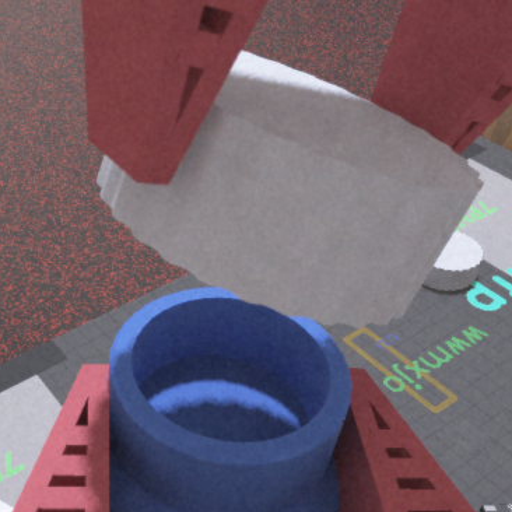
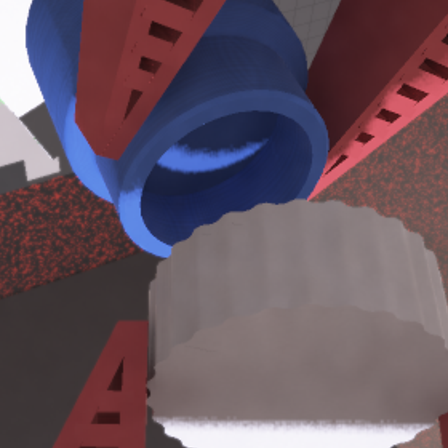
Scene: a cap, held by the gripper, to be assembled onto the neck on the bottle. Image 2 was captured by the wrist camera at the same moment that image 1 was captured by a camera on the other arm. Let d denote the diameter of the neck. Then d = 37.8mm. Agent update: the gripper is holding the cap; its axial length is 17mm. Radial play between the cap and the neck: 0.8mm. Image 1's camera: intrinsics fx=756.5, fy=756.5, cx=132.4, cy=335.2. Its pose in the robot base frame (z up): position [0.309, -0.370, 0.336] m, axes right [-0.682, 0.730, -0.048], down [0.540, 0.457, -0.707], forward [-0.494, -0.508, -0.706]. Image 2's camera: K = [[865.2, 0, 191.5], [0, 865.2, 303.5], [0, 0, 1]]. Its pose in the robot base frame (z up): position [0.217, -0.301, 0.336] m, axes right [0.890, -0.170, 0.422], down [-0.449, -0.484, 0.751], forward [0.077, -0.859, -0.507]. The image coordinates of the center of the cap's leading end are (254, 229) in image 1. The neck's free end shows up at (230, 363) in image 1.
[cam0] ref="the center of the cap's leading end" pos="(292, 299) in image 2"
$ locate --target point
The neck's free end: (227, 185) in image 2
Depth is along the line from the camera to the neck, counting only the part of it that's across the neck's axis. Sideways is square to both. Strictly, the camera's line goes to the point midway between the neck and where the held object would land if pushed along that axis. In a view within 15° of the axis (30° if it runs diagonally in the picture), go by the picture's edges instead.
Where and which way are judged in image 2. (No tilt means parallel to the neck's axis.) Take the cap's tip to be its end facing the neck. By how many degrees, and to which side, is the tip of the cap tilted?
18° to the right
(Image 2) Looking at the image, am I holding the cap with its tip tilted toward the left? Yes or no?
No
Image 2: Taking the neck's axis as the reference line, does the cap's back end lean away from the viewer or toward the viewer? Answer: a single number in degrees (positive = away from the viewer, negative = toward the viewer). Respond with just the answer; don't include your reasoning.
-8
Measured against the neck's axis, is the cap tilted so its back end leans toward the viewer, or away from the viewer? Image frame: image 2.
Toward
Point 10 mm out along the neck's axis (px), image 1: (239, 315)
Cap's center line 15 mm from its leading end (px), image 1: (304, 122)
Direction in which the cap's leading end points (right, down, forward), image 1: [-0.32, 0.80, 0.51]
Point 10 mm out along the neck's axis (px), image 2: (250, 227)
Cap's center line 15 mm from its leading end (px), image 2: (300, 384)
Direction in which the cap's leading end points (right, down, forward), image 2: [0.00, -0.80, 0.60]
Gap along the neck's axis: 26 mm
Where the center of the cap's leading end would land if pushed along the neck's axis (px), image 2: (229, 184)
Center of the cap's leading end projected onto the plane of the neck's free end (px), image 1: (228, 364)
